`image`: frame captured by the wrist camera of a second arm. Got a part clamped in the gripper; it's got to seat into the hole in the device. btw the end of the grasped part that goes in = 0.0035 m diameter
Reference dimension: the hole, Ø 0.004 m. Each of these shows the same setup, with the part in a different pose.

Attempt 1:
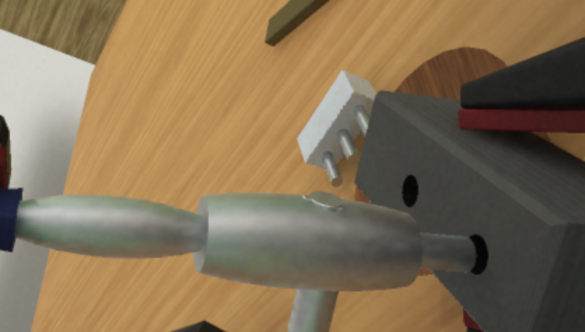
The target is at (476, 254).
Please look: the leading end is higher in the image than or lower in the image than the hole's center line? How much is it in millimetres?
Lower, 0.1 mm
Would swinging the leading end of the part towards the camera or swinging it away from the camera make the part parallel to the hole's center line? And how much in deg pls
0 degrees
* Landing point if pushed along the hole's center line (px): (474, 255)
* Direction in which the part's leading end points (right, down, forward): [0.98, 0.11, 0.15]
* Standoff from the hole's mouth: 0.9 mm

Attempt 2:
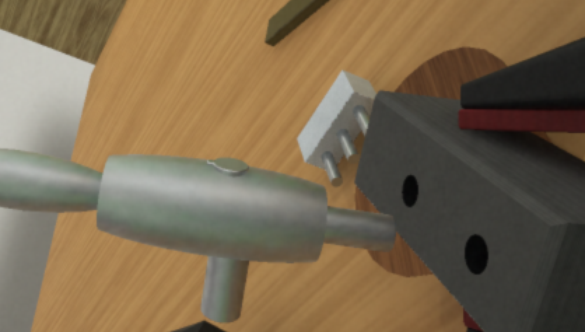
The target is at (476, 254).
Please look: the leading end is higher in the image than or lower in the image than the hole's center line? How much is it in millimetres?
Higher, 1.3 mm
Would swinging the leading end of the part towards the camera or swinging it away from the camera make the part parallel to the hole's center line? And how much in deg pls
Away, 11 degrees
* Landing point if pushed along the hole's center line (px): (493, 242)
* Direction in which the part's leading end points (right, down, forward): [0.99, 0.14, -0.04]
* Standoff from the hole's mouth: 10.7 mm

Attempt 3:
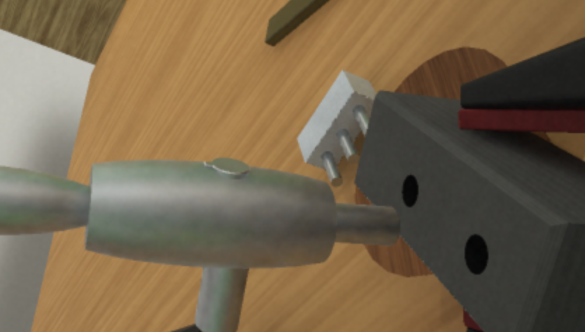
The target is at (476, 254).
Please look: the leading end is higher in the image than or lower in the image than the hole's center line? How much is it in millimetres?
Higher, 2.0 mm
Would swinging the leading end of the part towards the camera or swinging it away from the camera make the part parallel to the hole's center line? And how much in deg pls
Towards, 1 degree
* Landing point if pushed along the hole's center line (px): (509, 236)
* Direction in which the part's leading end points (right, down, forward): [0.98, 0.09, 0.17]
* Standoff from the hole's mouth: 11.8 mm

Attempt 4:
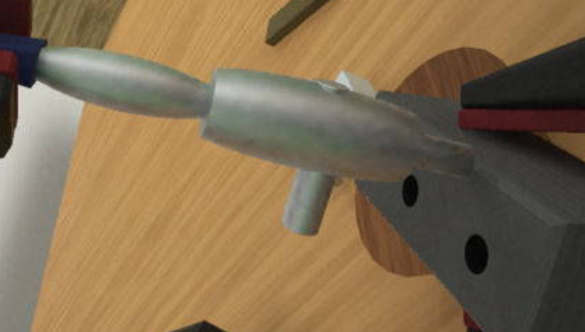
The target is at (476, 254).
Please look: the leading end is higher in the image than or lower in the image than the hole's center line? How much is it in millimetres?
Higher, 9.2 mm
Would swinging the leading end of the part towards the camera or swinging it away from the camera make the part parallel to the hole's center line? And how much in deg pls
Away, 4 degrees
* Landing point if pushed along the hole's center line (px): (477, 162)
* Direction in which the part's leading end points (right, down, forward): [0.97, 0.22, 0.08]
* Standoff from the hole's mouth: 1.3 mm

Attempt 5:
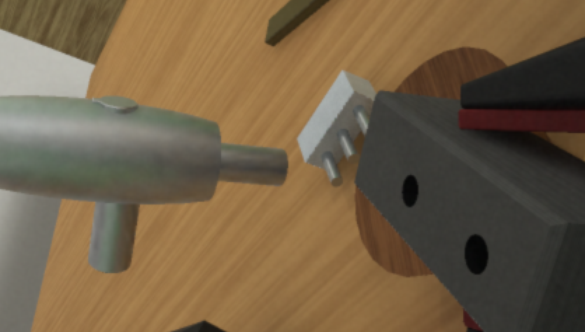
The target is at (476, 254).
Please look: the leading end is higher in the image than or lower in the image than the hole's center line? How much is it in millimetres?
Higher, 6.6 mm
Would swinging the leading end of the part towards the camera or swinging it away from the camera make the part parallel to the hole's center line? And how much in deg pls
Towards, 2 degrees
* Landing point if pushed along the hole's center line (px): (495, 188)
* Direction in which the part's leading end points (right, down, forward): [0.98, 0.11, 0.18]
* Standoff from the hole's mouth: 21.8 mm
